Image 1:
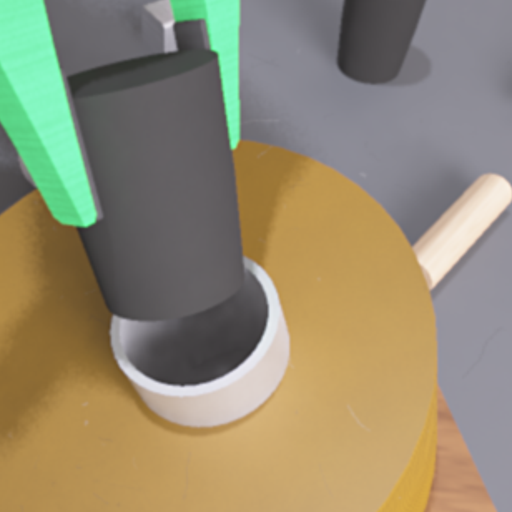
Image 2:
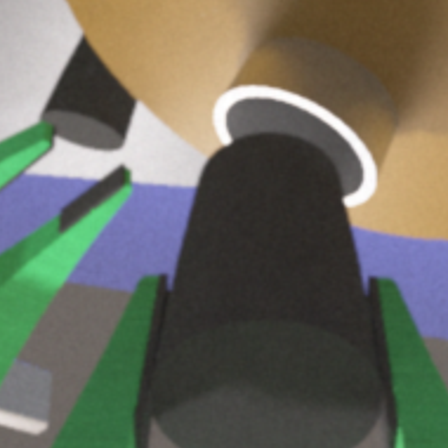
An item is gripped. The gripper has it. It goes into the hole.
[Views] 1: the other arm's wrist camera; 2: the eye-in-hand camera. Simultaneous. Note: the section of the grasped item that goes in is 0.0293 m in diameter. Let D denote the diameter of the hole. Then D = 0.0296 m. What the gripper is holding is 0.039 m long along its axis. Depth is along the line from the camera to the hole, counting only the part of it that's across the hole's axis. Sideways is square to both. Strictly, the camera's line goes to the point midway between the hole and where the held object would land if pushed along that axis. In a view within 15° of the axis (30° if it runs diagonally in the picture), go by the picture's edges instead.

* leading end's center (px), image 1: (174, 286)
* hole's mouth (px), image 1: (192, 317)
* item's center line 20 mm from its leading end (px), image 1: (150, 183)
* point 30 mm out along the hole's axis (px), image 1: (147, 220)
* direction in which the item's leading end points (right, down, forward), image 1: [0.20, 0.89, 0.42]
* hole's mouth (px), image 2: (292, 149)
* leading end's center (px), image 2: (269, 189)
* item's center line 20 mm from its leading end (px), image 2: (268, 283)
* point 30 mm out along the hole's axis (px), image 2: (216, 296)
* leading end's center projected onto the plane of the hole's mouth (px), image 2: (292, 146)
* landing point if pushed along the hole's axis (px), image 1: (188, 315)
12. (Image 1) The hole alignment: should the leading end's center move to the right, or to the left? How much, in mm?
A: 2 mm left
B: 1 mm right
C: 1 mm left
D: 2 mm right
B
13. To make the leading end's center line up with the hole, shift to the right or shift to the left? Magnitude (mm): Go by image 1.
1 mm right
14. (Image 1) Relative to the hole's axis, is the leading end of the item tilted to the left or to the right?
left
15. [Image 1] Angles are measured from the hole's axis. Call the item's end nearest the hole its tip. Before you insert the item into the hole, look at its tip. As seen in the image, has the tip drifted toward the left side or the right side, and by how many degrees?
The left side, 11 degrees
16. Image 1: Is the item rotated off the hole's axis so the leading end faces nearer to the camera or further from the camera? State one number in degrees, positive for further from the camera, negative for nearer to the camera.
-28
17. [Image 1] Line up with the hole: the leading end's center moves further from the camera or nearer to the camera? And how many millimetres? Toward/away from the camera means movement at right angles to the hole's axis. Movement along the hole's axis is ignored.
1 mm nearer
